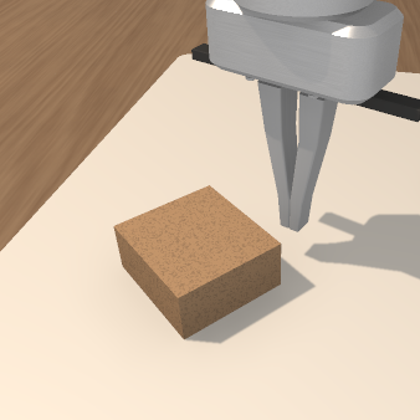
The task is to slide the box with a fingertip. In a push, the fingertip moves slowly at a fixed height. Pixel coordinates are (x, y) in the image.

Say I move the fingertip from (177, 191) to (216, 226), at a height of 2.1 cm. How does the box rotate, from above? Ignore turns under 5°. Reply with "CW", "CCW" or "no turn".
CW
